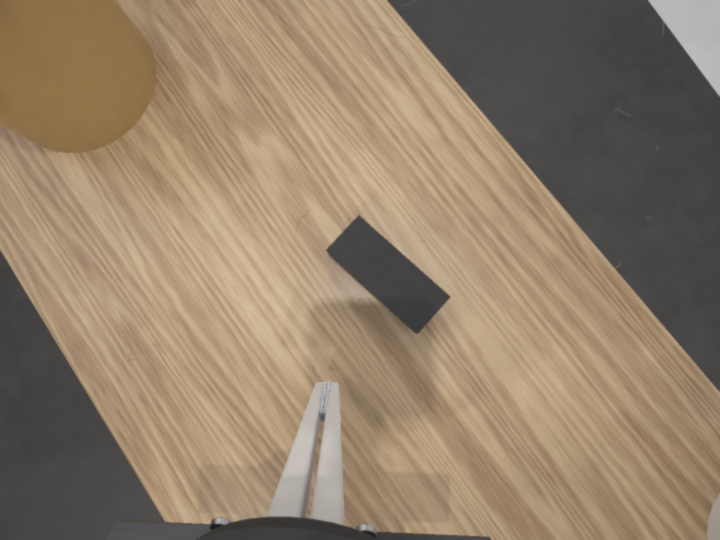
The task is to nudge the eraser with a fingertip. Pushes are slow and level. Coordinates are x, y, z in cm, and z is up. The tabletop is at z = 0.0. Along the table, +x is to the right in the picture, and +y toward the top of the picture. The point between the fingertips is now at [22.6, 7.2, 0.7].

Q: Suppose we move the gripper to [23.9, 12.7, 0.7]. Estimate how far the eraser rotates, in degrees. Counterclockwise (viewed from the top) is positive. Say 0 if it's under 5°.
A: -26

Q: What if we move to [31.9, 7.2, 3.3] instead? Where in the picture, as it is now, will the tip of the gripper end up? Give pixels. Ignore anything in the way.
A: [598, 402]
